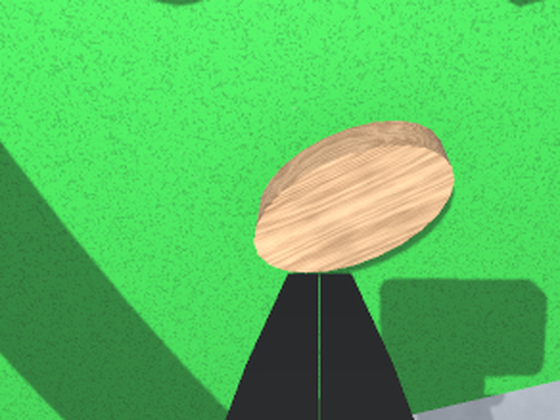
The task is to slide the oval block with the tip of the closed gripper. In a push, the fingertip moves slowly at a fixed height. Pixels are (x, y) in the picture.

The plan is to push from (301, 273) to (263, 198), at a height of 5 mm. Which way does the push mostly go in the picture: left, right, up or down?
up

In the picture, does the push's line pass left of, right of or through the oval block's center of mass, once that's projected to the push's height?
Left of it

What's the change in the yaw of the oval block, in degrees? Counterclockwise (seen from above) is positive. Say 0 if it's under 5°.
-38
